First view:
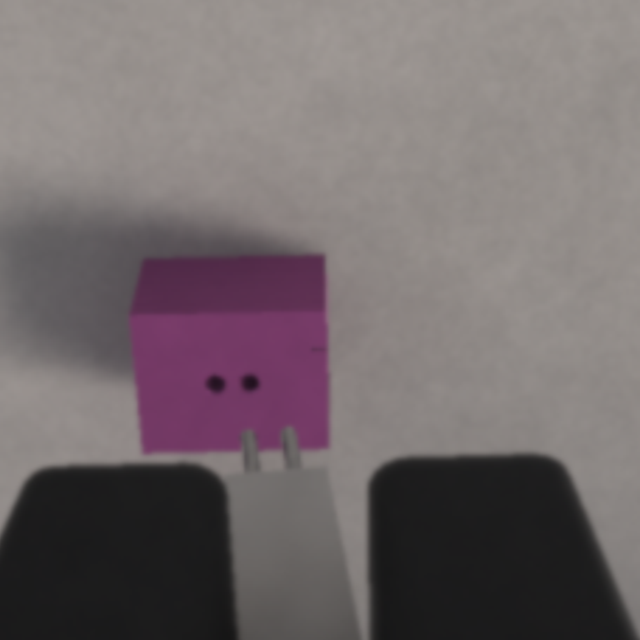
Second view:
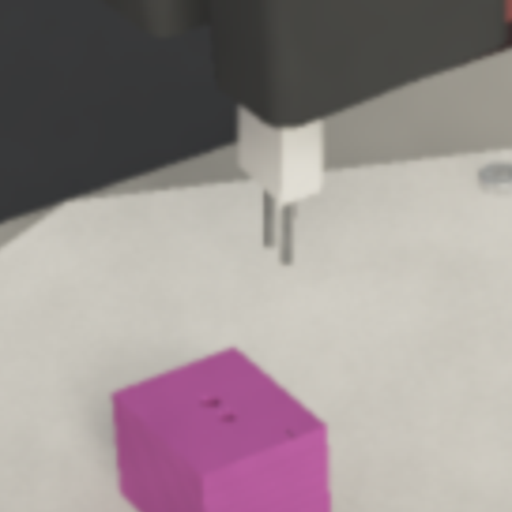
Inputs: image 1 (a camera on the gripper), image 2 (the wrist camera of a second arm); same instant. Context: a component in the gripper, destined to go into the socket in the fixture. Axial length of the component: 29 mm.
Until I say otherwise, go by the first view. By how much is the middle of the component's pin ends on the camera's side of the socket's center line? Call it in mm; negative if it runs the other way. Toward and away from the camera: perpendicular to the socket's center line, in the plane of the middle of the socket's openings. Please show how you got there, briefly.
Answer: The first view: tip at (268, 435), socket at (231, 384)
The second view: tip at (278, 253), socket at (218, 408)
Let g be the gap along the axis, d the offset away from the first view's camera, and s the offset to the right in the first view
s ≈ 2.8 mm
In the first view it looks 3.0 mm out along the axis: 0.47 g + 0.88 d - 0.02 s = 3.0
In the second view it looks 11.8 mm out along the axis: 0.82 g - 0.22 d - 0.53 s = 11.8
Solving: g = 15.0 mm, d = -4.5 mm
=> 4.5
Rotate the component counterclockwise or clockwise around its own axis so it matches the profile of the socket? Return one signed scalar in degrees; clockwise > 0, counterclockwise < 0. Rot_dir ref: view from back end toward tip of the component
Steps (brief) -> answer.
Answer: Across its tip, its midline runs from (240, 437) to (295, 433)
Matched to the socket, that would run from (240, 437) to (295, 433)
So it's rolled about 0°
=> 0
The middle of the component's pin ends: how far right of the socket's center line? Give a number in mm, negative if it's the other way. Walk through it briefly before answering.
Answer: Tip at (268, 435), socket at (231, 384)
Gap along the axis ≈ 15.0 mm
Pushed straight in, it lands at (274, 331)
Its miss has a component of 38.1 px right
Scale that way ≈ 13.78 px/mm
Offset = 38.1 / 13.78 = 2.8 mm
=> 2.8
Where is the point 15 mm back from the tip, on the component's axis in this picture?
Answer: (287, 569)
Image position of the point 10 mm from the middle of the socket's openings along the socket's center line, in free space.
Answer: (224, 453)
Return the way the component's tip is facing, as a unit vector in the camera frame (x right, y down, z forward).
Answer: [-0.14, -0.47, 0.87]
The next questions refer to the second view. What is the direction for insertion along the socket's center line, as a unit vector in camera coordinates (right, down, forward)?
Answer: [-0.02, 0.84, 0.54]
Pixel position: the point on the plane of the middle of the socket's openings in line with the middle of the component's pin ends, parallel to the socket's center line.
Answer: (286, 410)
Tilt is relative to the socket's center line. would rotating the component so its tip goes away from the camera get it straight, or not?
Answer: no
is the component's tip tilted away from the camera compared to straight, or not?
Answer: yes
